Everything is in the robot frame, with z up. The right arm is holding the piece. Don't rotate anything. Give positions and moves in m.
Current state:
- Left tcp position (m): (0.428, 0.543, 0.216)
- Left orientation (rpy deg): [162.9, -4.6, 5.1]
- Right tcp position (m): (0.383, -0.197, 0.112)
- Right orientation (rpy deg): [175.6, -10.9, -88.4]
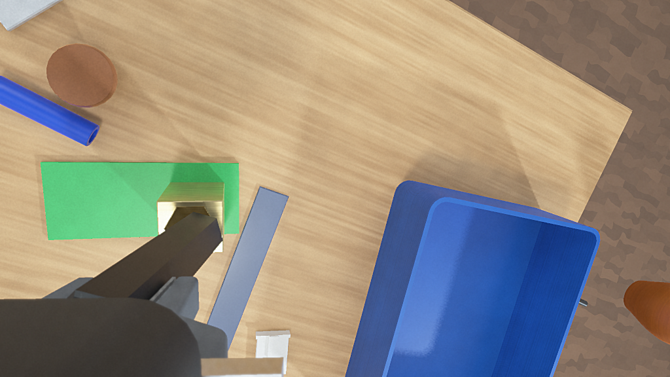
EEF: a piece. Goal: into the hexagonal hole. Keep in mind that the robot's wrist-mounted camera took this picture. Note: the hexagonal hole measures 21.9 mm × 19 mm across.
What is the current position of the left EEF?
(0.428, 0.543, 0.216)

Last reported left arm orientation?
[162.9, -4.6, 5.1]
